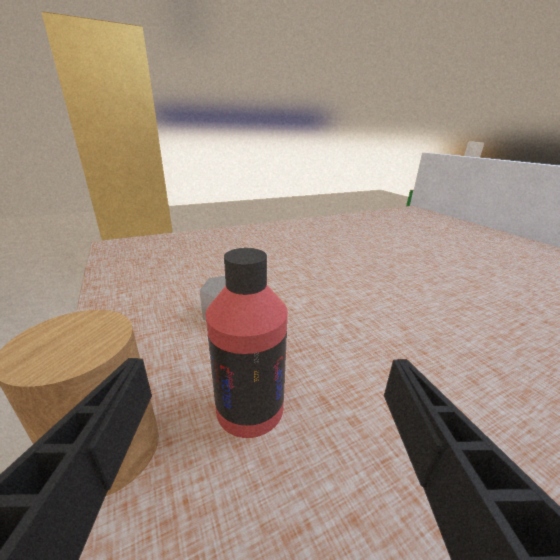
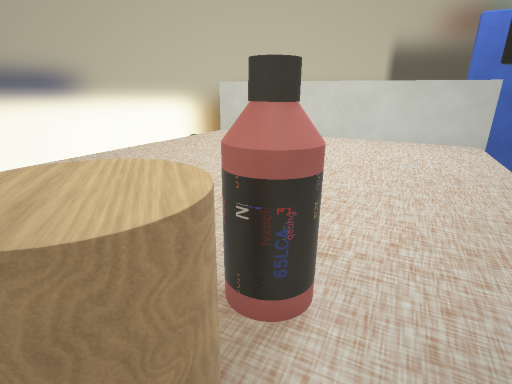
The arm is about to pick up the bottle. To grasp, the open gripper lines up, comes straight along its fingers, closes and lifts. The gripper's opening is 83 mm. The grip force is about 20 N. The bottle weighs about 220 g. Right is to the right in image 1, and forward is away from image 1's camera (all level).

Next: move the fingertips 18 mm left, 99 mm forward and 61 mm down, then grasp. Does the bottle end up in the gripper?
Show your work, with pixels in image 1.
Open fingertips: (192, 336) and (305, 336)
Their height above the table: 81 mm
Way in: clear.
The fingers overlap it by 25 mm from their tips.
Width at the pads: 57 mm
Once gripped, the pads press on it about 10° from head-on.
Weight: about 220 g
Center of mass: (248, 354)
The pads can hold that.
Answer: Yes.

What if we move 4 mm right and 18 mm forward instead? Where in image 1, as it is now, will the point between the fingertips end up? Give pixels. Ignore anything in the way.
(279, 344)

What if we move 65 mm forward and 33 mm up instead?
(274, 228)
